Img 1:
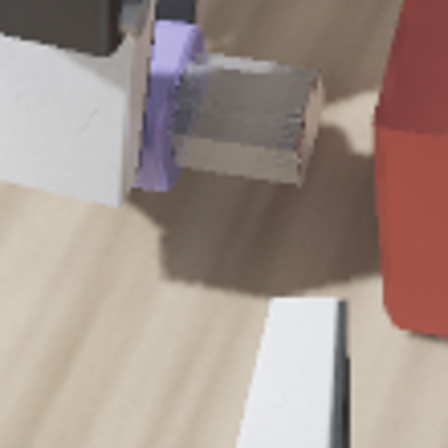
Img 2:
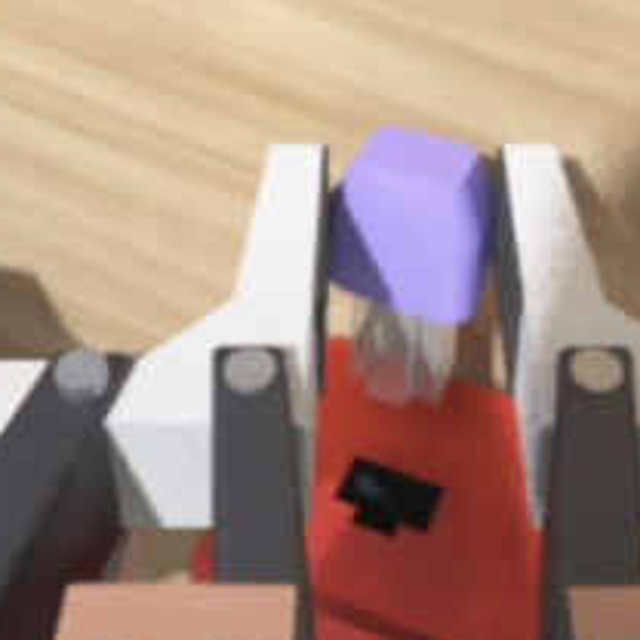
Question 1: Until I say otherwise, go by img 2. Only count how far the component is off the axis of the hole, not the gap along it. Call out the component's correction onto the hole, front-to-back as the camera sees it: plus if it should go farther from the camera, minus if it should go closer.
-8.8 mm
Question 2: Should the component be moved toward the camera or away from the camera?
toward the camera
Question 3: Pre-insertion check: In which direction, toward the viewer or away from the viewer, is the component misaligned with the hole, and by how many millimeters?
Away from the viewer, 8.8 mm
